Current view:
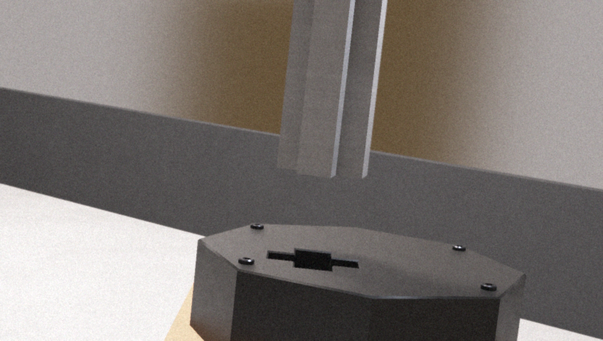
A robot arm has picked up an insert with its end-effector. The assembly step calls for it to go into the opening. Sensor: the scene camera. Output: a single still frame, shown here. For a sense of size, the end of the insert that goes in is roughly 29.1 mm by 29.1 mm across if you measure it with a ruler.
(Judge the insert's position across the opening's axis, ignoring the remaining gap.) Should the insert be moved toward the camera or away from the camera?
toward the camera
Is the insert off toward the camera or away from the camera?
away from the camera
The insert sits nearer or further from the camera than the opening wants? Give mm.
Further, 13 mm.
